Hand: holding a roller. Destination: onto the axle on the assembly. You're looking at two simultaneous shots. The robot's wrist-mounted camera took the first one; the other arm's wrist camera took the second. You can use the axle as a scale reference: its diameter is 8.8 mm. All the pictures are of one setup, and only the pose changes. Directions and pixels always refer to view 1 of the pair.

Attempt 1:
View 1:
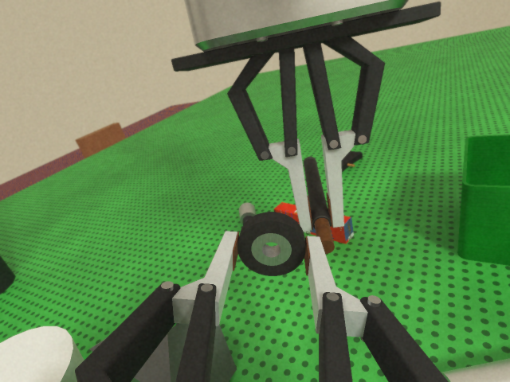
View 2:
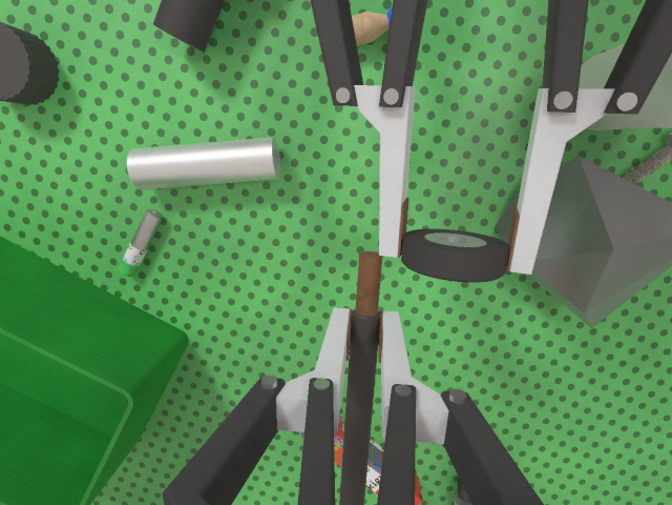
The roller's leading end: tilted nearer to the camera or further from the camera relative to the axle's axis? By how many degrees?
0.0°

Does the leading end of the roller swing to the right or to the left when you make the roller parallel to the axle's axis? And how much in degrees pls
0.0°

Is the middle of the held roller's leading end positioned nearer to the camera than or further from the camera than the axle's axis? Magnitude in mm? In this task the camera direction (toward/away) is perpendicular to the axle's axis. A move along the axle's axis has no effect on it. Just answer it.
Nearer, 7.3 mm

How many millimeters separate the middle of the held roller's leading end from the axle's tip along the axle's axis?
0.2 mm

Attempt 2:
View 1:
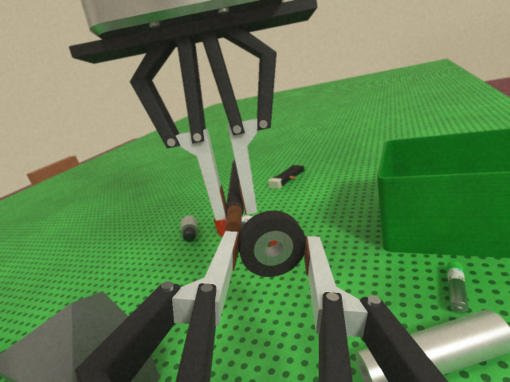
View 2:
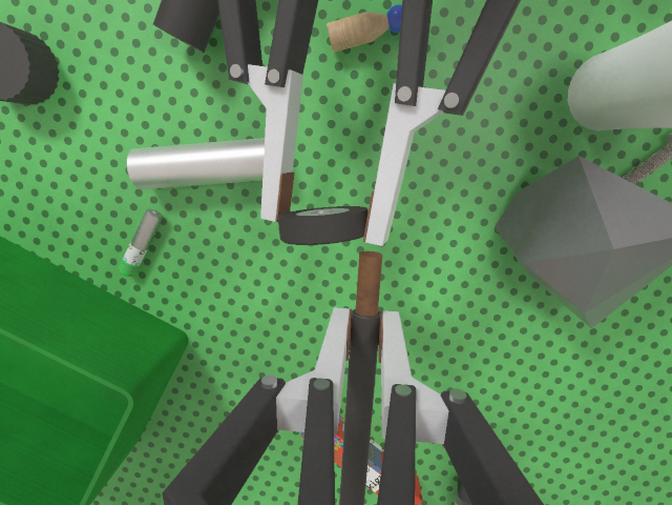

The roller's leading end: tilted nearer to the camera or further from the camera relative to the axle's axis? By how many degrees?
Nearer, 0.9°

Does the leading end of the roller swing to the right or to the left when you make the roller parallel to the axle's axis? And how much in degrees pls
Right, 8.2°

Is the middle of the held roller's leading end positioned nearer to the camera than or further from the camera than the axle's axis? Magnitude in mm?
Further, 5.0 mm

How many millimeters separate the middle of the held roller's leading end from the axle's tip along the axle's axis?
3.6 mm

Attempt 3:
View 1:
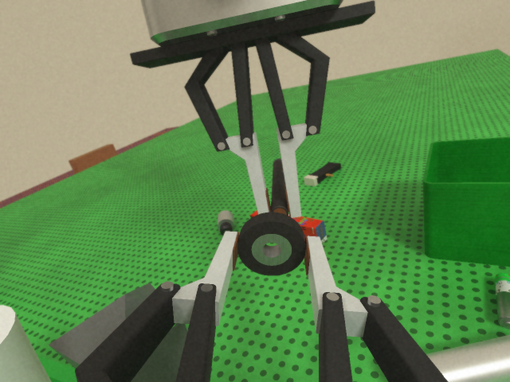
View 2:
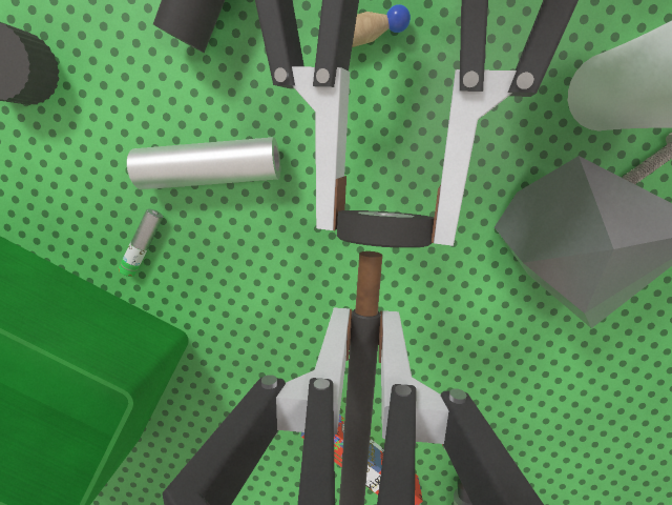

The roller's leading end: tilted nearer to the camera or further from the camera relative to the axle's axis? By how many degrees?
Nearer, 5.4°

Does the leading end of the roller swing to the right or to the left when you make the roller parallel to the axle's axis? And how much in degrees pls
Right, 1.2°

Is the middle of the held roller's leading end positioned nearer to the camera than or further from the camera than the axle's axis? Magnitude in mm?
Further, 0.4 mm

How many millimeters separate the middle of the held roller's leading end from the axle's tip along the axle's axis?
5.6 mm
